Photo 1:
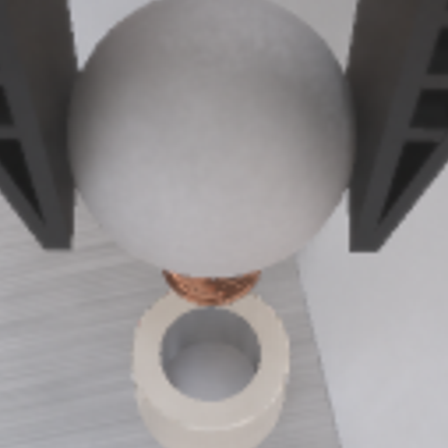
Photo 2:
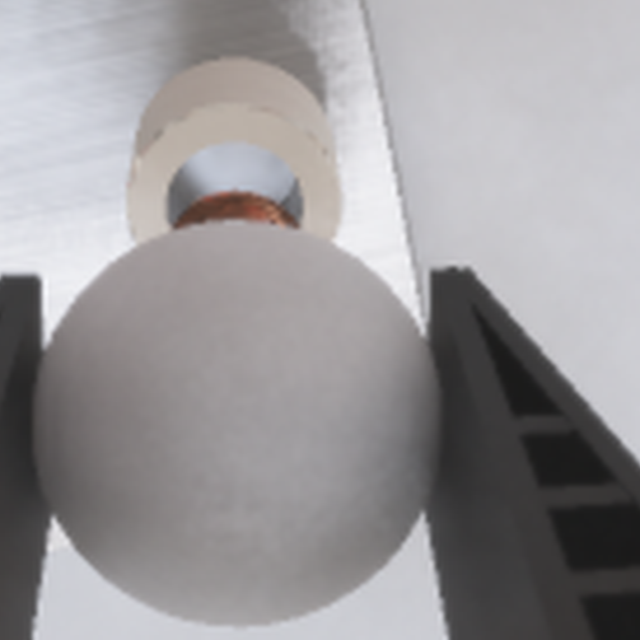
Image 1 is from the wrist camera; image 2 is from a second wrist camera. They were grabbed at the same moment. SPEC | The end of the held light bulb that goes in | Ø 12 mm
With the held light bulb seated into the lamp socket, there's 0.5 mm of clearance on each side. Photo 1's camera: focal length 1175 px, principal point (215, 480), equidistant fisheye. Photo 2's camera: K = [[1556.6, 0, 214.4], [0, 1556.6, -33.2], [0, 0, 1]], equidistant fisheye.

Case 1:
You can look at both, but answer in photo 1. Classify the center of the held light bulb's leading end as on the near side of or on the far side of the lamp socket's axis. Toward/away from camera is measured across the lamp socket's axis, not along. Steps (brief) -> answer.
Photo 1: leading end at (211, 261), lamp socket at (210, 353)
Photo 2: leading end at (235, 254), lamp socket at (234, 207)
Let g be the gap along the axis, d the offset away from photo 1's camera, and s the offset to the right in photo 1
s ≈ 0.1 mm
In photo 1 it looks 10.4 mm out along the axis: 0.36 g + 0.93 d = 10.4
In photo 2 it looks 3.8 mm out along the axis: 0.38 g - 0.93 d = 3.8
Solving: g = 19.2 mm, d = 3.8 mm
Answer: Far side
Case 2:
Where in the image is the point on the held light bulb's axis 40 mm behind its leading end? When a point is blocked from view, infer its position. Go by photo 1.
(212, 55)
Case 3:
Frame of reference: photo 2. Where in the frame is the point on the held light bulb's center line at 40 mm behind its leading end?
(238, 528)
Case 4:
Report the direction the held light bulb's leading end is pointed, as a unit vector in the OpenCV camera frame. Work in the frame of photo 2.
[0.01, -0.23, 0.97]
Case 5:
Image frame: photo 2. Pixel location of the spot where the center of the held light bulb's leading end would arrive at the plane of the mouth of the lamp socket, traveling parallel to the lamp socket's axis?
(234, 170)
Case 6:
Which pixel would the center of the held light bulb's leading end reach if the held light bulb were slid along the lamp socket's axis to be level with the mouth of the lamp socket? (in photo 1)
(210, 326)
